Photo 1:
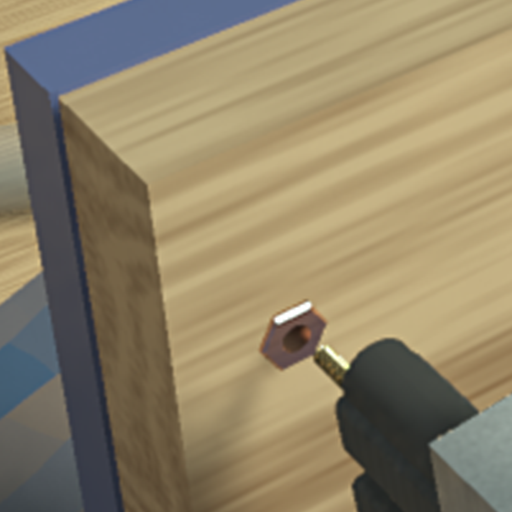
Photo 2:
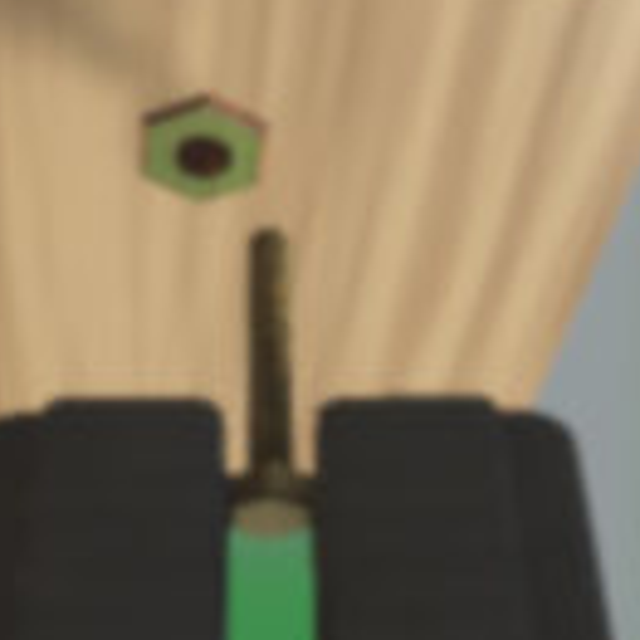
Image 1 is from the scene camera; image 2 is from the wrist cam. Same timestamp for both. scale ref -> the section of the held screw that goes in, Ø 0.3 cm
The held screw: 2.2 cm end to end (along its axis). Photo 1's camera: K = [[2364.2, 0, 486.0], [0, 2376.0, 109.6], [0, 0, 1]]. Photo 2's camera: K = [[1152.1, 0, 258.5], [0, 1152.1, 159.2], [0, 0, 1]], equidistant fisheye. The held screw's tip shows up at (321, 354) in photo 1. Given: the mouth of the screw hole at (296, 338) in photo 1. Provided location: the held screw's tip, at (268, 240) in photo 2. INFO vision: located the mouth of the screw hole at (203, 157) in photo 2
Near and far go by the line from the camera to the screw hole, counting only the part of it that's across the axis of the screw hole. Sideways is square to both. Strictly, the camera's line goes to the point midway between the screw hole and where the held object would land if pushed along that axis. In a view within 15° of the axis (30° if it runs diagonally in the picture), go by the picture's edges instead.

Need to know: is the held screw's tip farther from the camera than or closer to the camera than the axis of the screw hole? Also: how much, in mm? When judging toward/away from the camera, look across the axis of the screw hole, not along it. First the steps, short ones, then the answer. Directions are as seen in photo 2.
Photo 2: tip at (268, 240), screw hole at (203, 157)
Photo 1: tip at (321, 354), screw hole at (296, 338)
Let g be the gap along the axis, d the offset away from photo 2's camera, and s the offset to the right in photo 2
s ≈ 4.8 mm
In photo 2 it looks 5.4 mm out along the axis: 0.68 g + 0.73 d - 0.03 s = 5.4
In photo 1 it looks -0.9 mm across the axis (down is positive): -0.9 d - 0.43 s = -0.9
Solving: g = 9.5 mm, d = -1.3 mm
Answer: closer, 1.3 mm
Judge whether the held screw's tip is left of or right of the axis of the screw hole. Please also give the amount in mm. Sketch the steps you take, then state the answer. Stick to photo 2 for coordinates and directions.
Tip at (268, 240), screw hole at (203, 157)
Gap along the axis ≈ 9.5 mm
Pushed straight in, it lands at (268, 146)
Its miss has a component of 64.8 px right
Scale that way ≈ 13.43 px/mm
Offset = 64.8 / 13.43 = 4.8 mm
Answer: right, 4.8 mm
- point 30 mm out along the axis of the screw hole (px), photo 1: (420, 461)
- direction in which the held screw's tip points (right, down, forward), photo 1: [-0.59, -0.46, 0.67]
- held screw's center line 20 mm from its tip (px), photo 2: (270, 494)
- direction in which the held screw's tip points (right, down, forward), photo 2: [0.00, -0.68, 0.73]
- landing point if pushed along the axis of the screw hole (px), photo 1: (283, 317)
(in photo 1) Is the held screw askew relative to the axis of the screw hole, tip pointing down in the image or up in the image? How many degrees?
0°
